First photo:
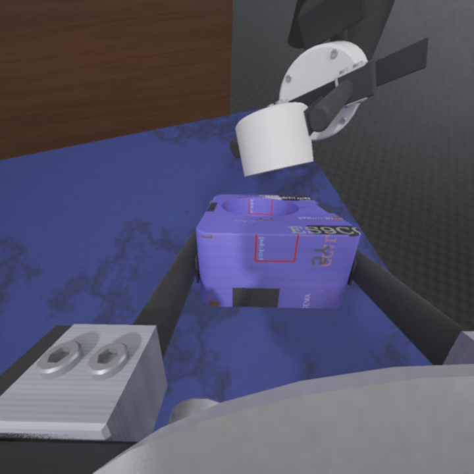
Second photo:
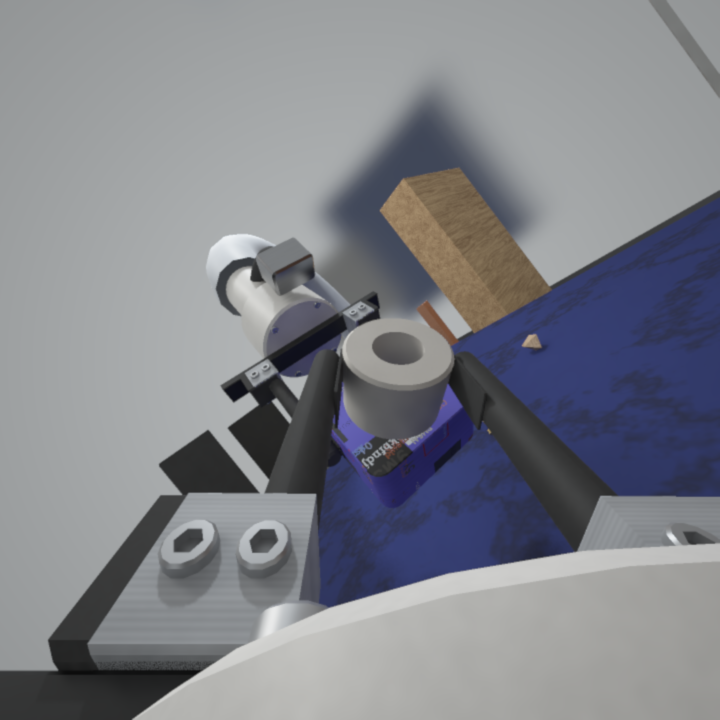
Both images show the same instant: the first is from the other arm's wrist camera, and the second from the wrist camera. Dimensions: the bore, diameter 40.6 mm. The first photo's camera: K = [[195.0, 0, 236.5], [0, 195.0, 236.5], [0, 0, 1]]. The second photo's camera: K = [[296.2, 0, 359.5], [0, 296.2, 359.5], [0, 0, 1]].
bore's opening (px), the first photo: [259, 205]
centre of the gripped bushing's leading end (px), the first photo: [277, 169]
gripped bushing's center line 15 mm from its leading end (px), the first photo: [273, 140]
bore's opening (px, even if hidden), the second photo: [393, 392]
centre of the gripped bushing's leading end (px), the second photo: [391, 398]
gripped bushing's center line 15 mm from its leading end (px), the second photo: [394, 371]
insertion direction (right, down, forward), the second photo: [0.23, 0.71, 0.66]
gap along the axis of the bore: 17 mm
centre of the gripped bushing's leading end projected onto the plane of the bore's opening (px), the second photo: [397, 423]
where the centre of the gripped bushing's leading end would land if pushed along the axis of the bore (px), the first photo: [274, 199]

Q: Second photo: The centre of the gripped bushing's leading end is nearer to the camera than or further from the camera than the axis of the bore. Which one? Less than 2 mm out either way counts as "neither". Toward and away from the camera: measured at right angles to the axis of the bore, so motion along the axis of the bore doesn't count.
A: nearer

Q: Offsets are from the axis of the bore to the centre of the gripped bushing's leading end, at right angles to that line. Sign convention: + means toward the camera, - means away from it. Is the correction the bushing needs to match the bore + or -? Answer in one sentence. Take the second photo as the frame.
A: The correction is -.

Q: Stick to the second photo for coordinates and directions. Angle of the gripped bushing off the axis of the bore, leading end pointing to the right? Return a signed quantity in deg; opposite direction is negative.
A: -15

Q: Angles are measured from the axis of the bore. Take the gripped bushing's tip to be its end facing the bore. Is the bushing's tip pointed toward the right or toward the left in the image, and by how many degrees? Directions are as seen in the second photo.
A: Toward the left, 15°
